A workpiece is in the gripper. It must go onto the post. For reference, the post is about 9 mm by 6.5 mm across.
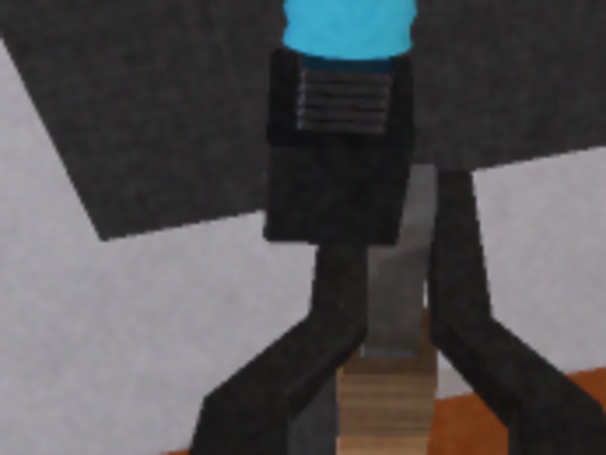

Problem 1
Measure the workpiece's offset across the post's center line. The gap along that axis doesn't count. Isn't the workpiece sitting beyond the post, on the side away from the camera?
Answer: No
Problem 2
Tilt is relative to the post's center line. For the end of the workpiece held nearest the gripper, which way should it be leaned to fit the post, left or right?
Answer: left
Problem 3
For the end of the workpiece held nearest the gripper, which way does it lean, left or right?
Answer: right
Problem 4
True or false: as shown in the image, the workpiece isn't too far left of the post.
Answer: False
